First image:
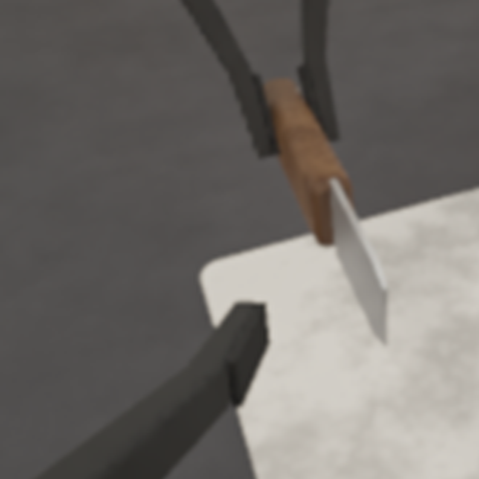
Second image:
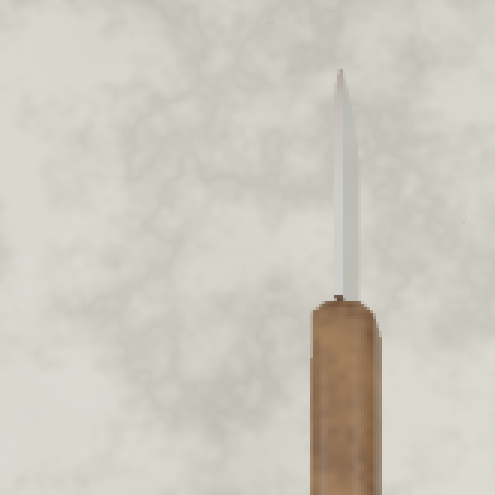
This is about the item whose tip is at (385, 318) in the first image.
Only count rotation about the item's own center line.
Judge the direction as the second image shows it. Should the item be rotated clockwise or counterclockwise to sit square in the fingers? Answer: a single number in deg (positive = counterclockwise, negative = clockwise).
-5
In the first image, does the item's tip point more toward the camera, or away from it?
toward
